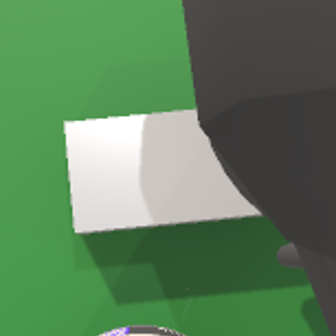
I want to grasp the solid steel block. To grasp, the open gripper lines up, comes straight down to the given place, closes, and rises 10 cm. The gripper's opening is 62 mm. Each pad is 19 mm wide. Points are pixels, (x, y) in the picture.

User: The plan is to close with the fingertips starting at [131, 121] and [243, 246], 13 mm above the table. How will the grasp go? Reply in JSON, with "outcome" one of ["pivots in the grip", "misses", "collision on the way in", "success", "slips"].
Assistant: {"outcome": "collision on the way in"}
